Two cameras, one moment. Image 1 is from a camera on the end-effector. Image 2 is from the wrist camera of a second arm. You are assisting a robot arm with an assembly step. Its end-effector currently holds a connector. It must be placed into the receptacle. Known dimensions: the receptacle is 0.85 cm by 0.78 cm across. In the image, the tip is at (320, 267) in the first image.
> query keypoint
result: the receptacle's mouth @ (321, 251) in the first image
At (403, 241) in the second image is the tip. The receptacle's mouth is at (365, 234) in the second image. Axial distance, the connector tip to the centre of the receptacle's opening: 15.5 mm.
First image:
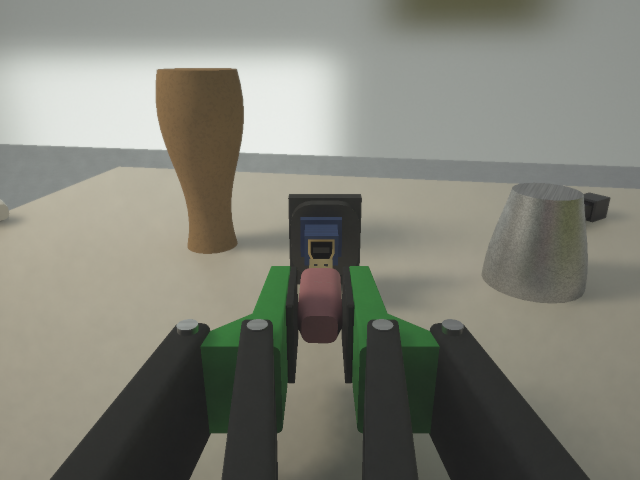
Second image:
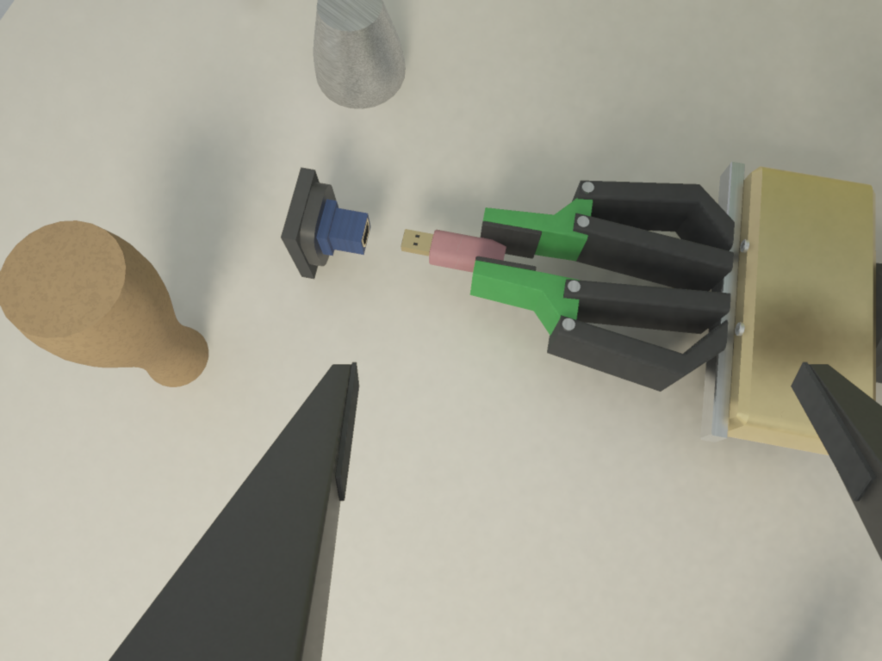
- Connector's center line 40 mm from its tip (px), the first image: (319, 327)
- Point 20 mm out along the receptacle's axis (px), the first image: (321, 273)
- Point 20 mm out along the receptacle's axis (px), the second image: (414, 242)
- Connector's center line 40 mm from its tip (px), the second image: (499, 259)
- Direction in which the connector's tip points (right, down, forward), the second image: [-0.98, -0.19, 0.06]
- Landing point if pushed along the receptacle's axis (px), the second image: (365, 234)
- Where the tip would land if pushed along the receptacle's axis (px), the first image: (320, 251)
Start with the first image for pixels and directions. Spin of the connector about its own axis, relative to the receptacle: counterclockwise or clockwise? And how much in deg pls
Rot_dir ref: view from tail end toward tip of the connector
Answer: 0 degrees
